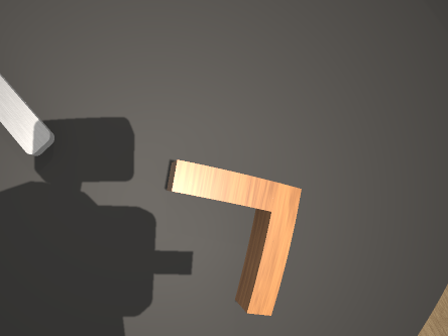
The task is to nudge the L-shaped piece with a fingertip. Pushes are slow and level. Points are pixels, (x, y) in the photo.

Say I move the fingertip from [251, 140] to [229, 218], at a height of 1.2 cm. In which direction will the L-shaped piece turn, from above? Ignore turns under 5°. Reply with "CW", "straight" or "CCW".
CCW
